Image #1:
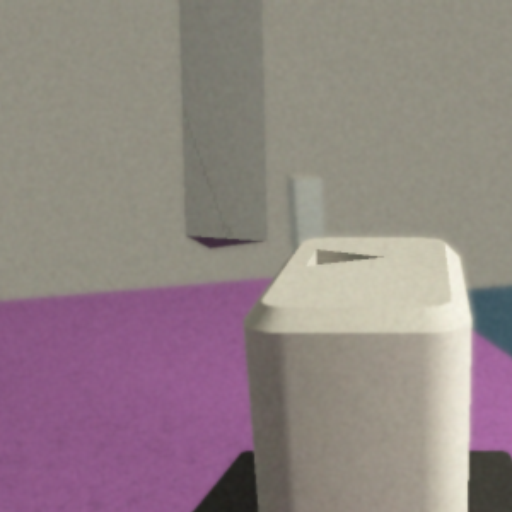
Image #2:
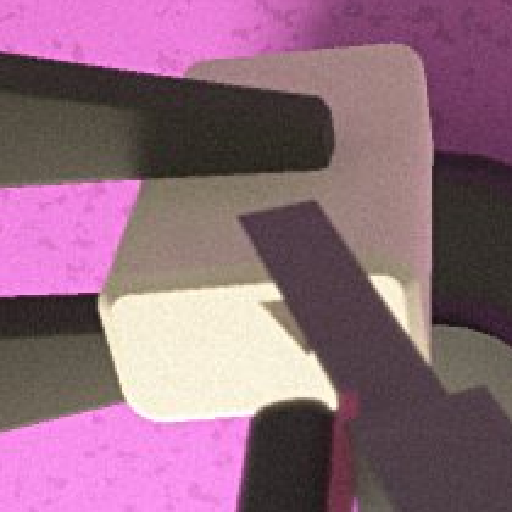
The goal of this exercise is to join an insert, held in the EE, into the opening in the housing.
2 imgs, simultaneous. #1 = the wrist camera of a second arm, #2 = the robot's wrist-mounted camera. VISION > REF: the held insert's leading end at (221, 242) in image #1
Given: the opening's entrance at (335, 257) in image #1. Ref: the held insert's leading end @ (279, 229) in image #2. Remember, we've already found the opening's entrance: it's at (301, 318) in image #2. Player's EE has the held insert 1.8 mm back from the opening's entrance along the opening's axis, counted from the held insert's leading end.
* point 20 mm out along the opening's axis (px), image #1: (328, 68)
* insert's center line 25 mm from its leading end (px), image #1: (215, 17)
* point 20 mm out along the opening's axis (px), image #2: (286, 413)
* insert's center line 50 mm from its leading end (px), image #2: (421, 462)
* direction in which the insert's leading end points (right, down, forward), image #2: [-0.36, -0.55, 0.76]
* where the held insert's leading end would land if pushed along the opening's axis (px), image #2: (280, 221)
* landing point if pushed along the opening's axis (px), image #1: (222, 257)
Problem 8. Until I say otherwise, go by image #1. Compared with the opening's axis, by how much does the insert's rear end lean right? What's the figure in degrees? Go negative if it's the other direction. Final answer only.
2
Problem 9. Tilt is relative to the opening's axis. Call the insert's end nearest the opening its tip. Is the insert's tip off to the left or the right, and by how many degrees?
The left, 2°
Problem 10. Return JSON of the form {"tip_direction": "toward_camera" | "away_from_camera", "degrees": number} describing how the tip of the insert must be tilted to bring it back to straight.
{"tip_direction": "away_from_camera", "degrees": 19}
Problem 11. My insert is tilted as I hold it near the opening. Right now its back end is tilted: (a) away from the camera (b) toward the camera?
a
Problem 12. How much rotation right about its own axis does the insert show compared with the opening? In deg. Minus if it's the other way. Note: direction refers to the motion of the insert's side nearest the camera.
-2
